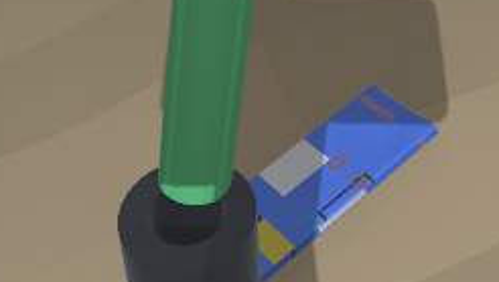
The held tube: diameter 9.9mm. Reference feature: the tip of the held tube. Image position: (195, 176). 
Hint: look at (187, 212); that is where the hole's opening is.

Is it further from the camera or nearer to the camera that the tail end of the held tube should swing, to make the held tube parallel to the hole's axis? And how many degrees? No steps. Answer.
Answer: 3.6° nearer
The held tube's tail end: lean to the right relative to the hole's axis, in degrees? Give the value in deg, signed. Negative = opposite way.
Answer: 8.7
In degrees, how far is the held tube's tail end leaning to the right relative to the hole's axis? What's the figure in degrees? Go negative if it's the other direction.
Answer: 8.7
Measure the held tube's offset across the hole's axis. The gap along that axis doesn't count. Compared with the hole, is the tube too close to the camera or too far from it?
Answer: Too close
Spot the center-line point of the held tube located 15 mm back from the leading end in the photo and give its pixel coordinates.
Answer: (203, 90)
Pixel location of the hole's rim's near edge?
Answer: (191, 245)
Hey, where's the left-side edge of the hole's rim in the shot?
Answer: (149, 219)
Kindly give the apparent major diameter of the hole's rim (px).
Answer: 78
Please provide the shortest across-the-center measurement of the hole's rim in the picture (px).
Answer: 62
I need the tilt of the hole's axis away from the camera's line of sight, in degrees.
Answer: 38.6
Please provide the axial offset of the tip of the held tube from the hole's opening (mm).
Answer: 7.9
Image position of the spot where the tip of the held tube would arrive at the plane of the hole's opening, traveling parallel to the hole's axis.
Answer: (199, 214)
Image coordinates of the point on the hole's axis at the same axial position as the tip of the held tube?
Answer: (183, 174)
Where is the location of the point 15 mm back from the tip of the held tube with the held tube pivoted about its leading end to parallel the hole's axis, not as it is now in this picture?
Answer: (186, 97)
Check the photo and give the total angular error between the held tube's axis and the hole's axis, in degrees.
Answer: 9.4
